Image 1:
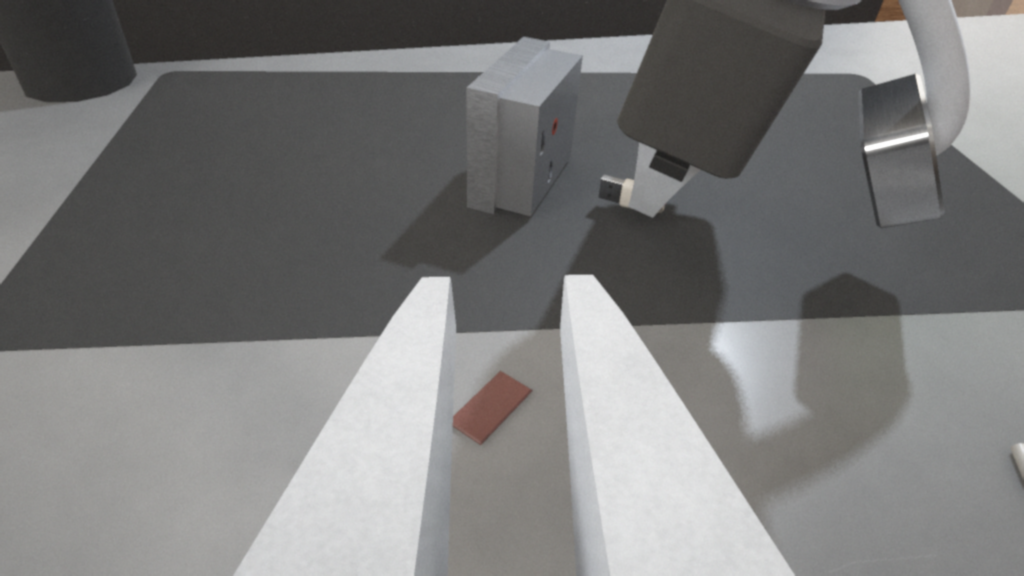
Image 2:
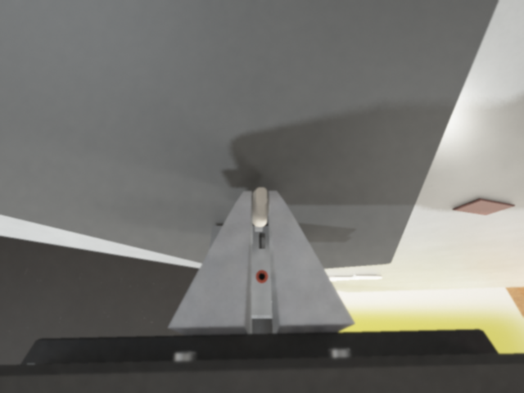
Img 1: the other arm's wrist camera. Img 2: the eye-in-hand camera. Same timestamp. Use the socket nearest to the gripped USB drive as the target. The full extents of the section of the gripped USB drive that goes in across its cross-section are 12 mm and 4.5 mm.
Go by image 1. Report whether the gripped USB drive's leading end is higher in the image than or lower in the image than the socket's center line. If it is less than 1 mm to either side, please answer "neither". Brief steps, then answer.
Tip at (600, 186), socket at (550, 170)
Gap along the axis ≈ 27.4 mm
Pushed straight in, it lands at (551, 174)
Its miss has a component of 3.0 px down in the image
Scale that way ≈ 1.93 px/mm
Offset = 3.0 / 1.93 = 1.6 mm
Answer: Lower

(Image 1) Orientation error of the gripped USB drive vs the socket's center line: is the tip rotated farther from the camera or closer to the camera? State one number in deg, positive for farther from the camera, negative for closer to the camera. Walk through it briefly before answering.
If it were straight, the gripped USB drive would be seen about 81° from end-on
It's seen about 77° from end-on
Its back end leans 81 - 77 = 4° closer to the camera, so its tip points farther from the camera
Answer: 4

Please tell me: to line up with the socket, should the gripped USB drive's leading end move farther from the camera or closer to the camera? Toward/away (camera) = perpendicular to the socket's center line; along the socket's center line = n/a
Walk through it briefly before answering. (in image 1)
Image 1: tip at (600, 186), socket at (550, 170)
Image 2: tip at (258, 222), socket at (261, 240)
Let g be the gap along the axis, d the offset away from image 1's camera, and s the offset downward in image 1
s ≈ 1.6 mm
In image 1 it looks 27.4 mm out along the axis: 0.97 g + 0.24 d = 27.4
In image 2 it looks -2.0 mm across the axis (right is positive): -0.84 d + 0.53 s = -2.0
Solving: g = 27.4 mm, d = 3.4 mm
Answer: Closer

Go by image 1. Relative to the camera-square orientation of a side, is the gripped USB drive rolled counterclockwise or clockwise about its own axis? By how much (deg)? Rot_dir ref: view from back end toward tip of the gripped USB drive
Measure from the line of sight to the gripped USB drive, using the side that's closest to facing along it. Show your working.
Across its tip, its midline runs from (599, 195) to (602, 176)
Square to the camera, that would run from (597, 197) to (604, 174)
So it's rolled about 33° counterclockwise
Answer: Counterclockwise, 33 degrees

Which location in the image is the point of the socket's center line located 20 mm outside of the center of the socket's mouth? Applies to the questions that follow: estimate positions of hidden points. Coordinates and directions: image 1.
(587, 179)

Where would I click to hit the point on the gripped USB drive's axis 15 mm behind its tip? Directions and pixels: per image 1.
(628, 193)

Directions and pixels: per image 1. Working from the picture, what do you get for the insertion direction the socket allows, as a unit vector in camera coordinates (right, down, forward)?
[-0.93, -0.28, 0.25]

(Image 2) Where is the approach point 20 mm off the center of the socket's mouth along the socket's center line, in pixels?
(261, 231)

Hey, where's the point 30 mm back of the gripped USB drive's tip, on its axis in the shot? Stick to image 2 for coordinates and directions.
(261, 199)

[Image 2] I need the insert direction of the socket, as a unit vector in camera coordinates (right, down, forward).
[0.00, 0.51, 0.86]

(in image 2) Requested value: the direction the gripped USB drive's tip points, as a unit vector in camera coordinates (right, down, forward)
[-0.06, 0.50, 0.87]

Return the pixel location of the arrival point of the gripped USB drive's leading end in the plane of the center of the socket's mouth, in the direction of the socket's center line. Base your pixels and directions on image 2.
(259, 236)

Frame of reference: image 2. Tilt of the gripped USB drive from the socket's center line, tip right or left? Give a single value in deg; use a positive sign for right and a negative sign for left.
-3

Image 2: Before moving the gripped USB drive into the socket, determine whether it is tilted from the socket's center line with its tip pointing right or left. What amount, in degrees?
Left, 3 degrees
